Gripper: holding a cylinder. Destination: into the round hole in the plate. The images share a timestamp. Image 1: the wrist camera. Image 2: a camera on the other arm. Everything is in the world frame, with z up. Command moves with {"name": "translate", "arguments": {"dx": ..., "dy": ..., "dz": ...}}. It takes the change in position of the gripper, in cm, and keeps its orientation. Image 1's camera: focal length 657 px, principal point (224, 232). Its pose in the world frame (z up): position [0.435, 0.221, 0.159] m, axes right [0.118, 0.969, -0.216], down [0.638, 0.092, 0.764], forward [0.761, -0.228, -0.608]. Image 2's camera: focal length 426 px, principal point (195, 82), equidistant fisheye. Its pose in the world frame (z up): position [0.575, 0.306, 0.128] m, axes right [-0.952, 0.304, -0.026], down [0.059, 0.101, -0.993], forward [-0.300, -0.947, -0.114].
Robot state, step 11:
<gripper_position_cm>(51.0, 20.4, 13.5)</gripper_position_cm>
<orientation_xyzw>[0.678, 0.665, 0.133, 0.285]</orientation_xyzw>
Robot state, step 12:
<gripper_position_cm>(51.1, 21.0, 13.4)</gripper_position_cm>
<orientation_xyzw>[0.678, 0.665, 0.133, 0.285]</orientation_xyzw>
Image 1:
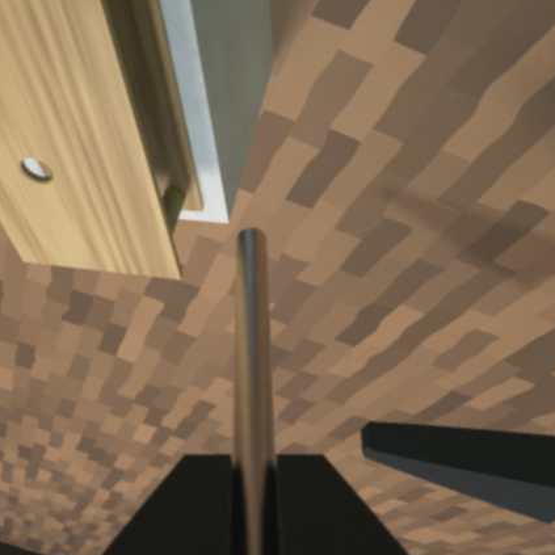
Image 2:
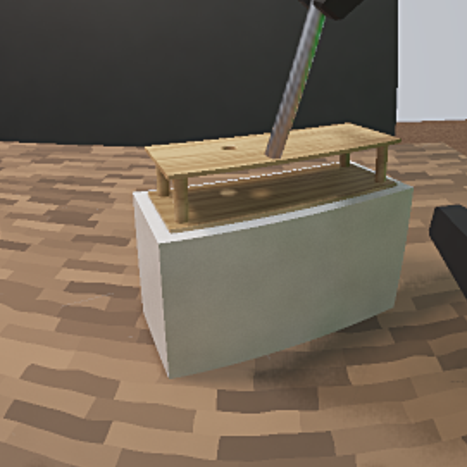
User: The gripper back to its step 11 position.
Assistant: {"name": "translate", "arguments": {"dx": -0.1, "dy": -0.6, "dz": 0.1}}
